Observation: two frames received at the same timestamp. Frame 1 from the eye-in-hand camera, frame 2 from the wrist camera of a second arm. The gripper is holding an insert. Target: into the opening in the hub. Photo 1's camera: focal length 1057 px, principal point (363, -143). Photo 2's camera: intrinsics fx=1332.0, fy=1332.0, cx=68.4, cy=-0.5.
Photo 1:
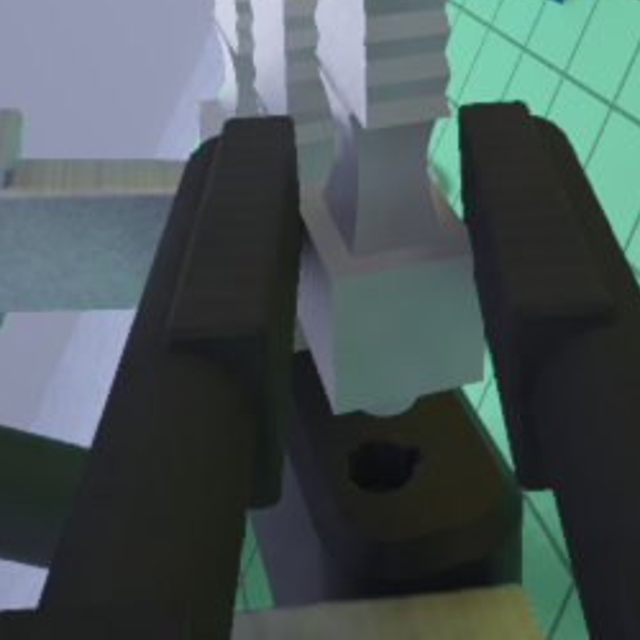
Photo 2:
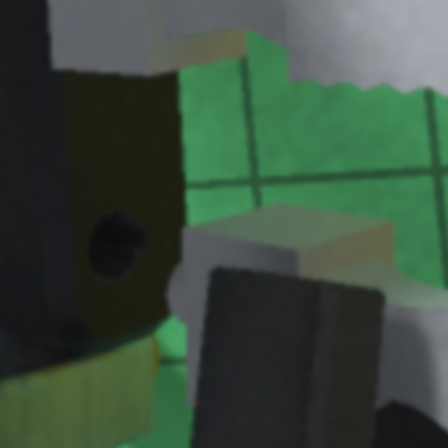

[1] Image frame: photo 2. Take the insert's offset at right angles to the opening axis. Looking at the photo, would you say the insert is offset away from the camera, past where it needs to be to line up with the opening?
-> Yes
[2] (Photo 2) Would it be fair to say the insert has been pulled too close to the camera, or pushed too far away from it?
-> pushed
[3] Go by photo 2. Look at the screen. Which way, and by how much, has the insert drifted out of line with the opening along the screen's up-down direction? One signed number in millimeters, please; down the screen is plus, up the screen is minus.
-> +2.6 mm
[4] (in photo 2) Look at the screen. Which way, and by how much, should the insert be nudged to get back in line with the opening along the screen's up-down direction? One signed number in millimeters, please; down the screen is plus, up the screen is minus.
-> -2.6 mm
